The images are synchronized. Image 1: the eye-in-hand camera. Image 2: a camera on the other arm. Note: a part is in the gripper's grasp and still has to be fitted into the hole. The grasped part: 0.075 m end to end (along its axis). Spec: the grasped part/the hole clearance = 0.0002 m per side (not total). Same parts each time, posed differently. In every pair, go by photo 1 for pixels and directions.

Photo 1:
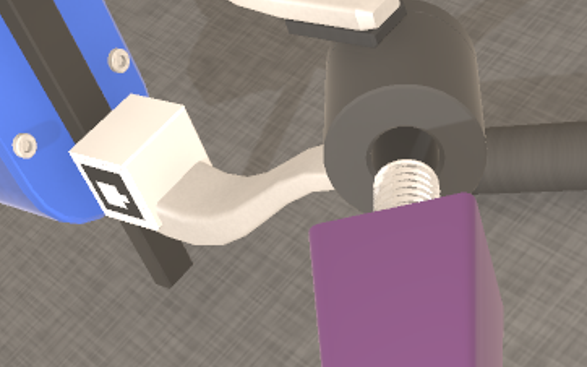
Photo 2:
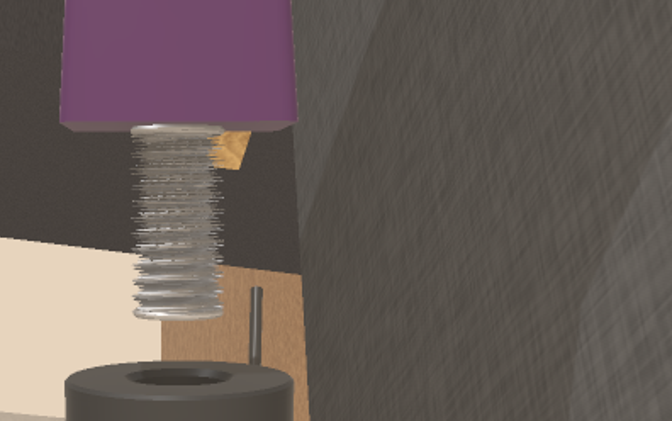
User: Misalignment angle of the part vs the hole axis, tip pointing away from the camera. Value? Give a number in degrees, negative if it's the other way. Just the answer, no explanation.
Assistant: 0.0

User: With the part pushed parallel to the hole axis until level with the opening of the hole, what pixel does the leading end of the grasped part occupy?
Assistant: [405, 158]

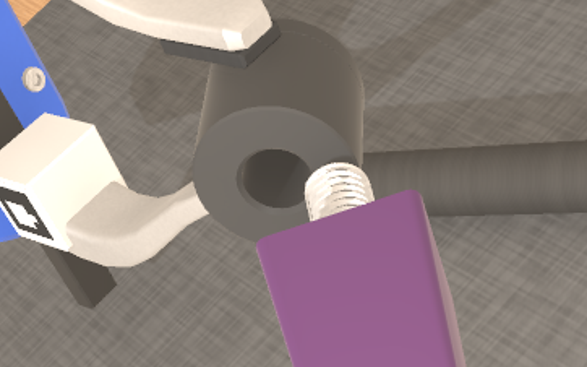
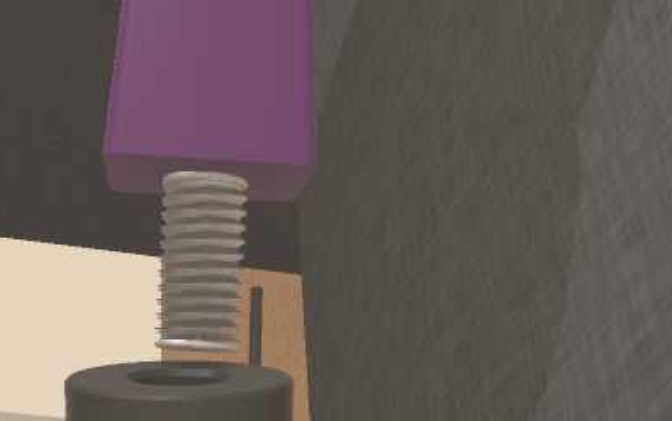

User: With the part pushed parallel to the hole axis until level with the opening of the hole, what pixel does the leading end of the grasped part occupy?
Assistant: [337, 182]
